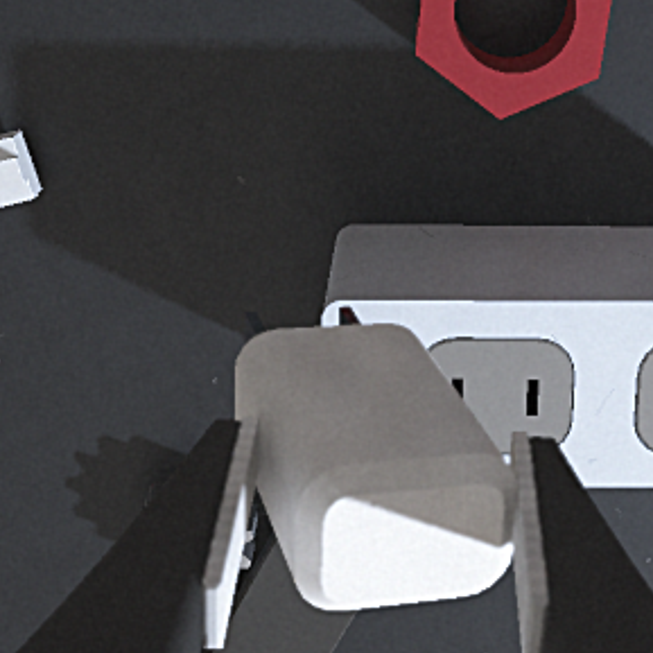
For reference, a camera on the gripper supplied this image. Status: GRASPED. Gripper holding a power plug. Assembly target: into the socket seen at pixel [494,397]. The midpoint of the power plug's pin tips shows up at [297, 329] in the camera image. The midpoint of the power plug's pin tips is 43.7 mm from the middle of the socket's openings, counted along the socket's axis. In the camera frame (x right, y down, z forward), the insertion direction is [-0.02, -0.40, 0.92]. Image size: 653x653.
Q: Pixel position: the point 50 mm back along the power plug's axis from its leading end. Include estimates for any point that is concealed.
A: [397, 514]
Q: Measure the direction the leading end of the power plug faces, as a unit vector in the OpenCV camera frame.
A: [-0.30, -0.45, 0.84]
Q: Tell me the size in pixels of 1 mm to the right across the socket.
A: 5.9
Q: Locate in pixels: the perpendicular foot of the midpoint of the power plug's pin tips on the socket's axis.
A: [509, 513]
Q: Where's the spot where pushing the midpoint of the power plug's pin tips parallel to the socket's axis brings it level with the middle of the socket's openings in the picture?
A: [317, 239]
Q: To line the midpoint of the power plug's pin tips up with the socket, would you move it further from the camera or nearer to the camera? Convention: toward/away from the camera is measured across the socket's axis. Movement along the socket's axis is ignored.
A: Further
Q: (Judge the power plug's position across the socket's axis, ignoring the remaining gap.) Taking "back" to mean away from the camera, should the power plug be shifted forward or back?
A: back
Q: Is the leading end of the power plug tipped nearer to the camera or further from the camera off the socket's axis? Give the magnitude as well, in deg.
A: Nearer, 4°
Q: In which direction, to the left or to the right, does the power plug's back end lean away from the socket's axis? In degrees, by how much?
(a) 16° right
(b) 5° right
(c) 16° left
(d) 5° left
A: a
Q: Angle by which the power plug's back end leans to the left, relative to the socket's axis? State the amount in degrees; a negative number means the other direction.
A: -16
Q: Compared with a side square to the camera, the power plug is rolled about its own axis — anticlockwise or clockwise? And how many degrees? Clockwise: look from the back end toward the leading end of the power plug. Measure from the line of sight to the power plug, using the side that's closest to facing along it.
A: Clockwise, 27°
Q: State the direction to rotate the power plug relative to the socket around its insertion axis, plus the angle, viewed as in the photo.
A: counterclockwise, 3°
